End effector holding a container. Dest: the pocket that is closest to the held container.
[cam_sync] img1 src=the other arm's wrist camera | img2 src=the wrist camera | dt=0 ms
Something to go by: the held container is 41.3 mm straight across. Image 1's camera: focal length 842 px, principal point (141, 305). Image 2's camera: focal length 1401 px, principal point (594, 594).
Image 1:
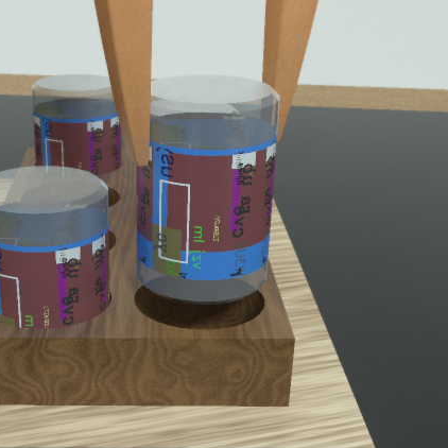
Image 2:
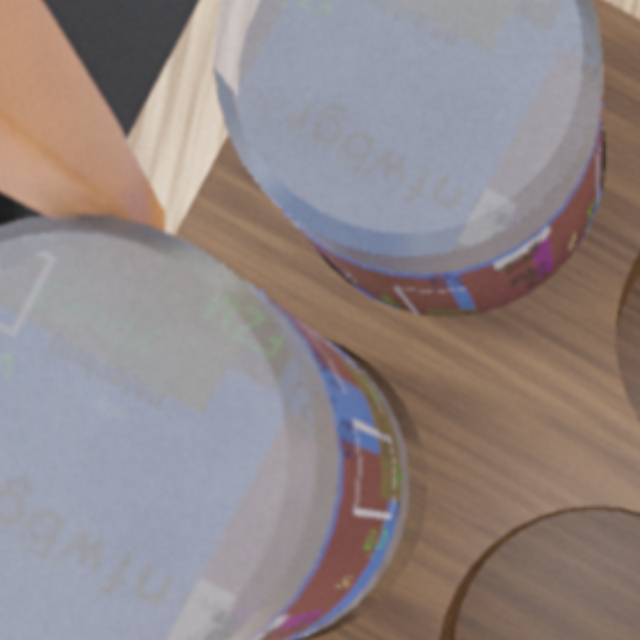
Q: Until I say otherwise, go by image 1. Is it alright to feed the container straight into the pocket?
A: Yes. It's lined up and straight, so guide it straight in.
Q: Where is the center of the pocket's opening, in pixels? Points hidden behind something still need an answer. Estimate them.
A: (199, 299)
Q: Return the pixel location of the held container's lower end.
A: (201, 278)
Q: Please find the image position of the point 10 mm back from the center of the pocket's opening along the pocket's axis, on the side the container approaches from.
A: (200, 270)
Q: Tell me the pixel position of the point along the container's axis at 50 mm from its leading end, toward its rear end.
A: (206, 124)
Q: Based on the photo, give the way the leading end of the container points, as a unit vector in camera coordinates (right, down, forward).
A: [0.00, 0.89, 0.45]
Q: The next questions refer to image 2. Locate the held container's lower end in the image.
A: (250, 484)
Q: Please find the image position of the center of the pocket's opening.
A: (268, 486)
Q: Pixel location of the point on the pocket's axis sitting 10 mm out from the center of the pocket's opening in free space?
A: (250, 483)
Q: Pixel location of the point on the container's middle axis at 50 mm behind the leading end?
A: (112, 460)
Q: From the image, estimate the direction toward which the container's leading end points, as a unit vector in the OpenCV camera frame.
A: [0.01, -0.03, 1.00]
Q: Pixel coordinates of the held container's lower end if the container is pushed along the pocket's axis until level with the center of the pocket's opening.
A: (264, 486)
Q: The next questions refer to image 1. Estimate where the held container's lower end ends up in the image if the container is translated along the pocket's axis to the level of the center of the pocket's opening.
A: (200, 299)
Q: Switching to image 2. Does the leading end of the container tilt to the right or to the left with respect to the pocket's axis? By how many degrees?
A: 0°
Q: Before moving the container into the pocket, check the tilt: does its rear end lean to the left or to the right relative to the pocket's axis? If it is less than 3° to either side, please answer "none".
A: none
